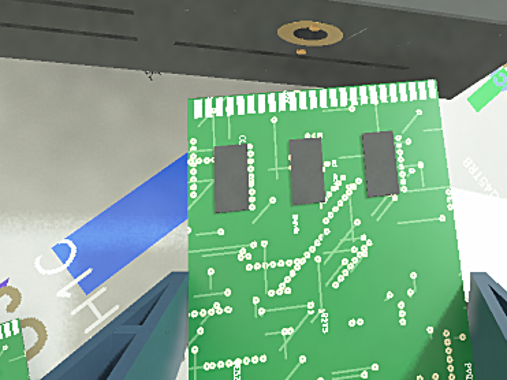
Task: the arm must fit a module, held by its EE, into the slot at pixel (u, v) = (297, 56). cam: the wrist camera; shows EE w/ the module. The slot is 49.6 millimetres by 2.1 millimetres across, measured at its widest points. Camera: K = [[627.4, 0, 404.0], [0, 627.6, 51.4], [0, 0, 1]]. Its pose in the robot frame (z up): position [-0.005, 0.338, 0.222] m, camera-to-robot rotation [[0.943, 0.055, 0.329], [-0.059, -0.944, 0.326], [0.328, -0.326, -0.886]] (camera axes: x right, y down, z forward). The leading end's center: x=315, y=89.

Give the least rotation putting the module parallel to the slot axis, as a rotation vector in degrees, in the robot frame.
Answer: [0, 0, -7]
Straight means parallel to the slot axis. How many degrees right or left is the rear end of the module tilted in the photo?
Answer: 6.5° right.
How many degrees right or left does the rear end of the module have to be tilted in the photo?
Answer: 6.5° left.
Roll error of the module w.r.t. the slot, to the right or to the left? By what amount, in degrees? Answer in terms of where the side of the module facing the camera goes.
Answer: 12.8° left
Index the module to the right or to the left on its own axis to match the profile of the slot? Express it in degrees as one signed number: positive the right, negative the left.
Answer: 12.8
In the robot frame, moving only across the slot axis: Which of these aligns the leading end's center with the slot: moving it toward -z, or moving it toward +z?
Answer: -z
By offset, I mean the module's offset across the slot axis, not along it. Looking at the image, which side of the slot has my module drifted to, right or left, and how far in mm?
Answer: Right, 3.9 mm
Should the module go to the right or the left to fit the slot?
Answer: It should go to the left.
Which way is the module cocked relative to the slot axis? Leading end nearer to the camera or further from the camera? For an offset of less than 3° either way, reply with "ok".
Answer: ok
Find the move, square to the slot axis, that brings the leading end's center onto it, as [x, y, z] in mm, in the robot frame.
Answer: [-2.8, 0.2, -6.3]
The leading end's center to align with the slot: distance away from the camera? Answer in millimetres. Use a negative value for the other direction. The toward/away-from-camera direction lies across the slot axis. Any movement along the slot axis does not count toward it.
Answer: 5.7
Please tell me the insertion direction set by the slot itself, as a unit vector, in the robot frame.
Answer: [0.06, 1.00, 0.00]
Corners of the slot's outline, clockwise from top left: x=174, y=41, x=409, y=67, x=406, y=70, x=174, y=45
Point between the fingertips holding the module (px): x=331, y=305
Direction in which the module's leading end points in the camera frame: [-0.11, -0.94, 0.31]
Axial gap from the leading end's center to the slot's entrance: 8.8 mm
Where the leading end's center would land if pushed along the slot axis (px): x=317, y=48
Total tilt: 6.6°
